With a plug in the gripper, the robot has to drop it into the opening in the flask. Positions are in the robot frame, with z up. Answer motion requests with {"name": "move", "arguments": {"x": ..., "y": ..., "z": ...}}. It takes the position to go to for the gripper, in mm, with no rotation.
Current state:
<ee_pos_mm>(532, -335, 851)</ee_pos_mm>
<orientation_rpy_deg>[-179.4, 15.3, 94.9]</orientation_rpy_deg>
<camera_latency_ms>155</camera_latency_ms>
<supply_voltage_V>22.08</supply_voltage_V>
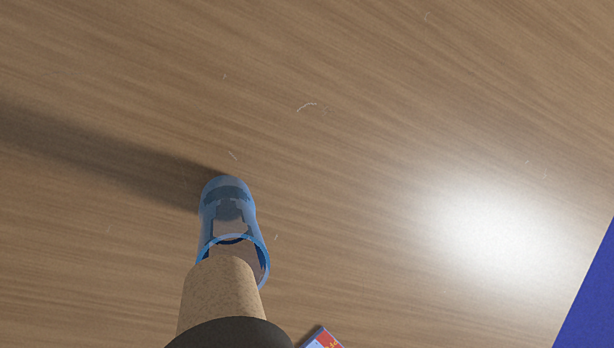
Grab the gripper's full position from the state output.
(532, -335, 851)
